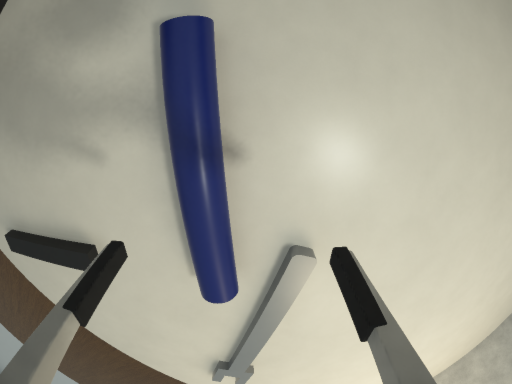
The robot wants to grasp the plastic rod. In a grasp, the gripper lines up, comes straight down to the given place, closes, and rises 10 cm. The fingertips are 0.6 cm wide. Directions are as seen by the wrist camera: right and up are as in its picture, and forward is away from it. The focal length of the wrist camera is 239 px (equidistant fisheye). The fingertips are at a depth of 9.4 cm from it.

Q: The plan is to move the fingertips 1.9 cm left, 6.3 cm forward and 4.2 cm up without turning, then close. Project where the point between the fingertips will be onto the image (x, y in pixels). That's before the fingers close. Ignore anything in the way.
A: (208, 168)

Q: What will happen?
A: It's held firmly, and lifts cleanly.

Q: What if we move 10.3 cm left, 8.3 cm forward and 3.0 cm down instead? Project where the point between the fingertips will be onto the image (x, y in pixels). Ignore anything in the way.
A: (120, 257)

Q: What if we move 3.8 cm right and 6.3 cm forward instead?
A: (293, 230)

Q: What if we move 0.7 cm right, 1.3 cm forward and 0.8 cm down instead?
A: (243, 265)
